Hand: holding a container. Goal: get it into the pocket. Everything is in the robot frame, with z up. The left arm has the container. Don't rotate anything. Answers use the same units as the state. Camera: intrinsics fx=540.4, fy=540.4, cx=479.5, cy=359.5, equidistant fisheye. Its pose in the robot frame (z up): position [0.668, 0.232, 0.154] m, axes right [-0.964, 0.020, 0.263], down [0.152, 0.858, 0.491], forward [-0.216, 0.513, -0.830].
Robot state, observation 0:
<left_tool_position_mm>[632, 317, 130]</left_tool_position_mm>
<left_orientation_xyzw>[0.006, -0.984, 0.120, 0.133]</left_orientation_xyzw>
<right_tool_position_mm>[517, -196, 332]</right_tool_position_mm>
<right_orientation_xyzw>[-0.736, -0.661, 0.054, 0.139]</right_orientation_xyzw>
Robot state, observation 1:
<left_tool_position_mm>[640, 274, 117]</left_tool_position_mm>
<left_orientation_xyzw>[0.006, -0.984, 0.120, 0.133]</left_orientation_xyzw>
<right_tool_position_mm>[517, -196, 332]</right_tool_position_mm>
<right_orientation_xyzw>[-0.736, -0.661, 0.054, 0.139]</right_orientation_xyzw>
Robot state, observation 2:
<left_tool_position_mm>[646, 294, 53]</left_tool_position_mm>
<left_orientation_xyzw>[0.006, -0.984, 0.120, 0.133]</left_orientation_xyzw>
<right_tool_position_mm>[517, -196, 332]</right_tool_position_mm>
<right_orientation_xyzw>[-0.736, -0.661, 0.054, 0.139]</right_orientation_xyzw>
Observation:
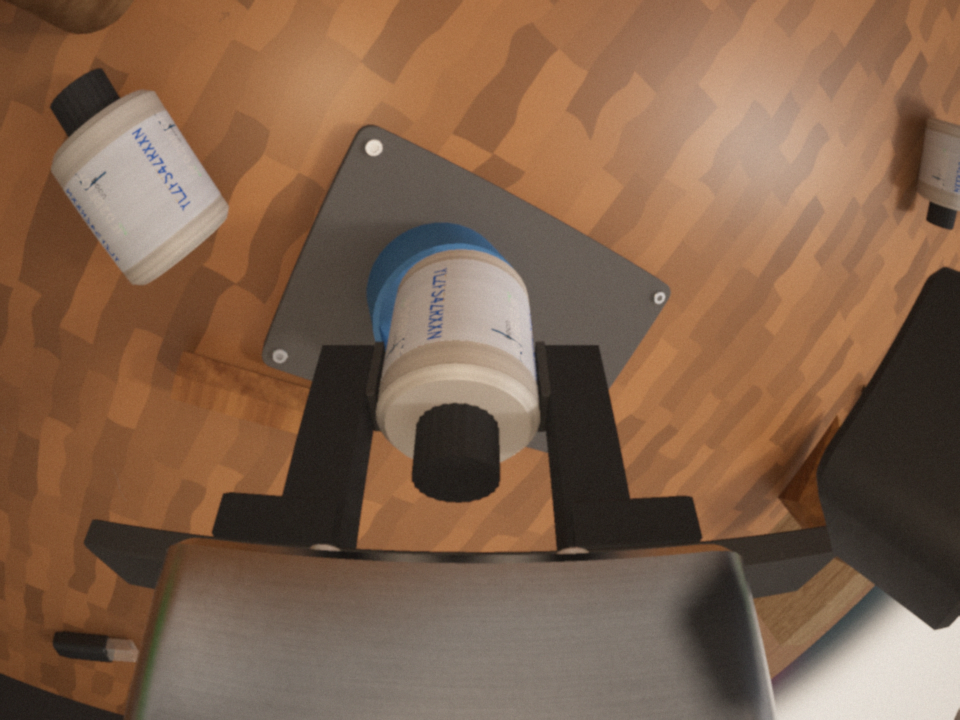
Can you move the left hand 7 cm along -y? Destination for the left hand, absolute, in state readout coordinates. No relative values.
[646, 224, 53]
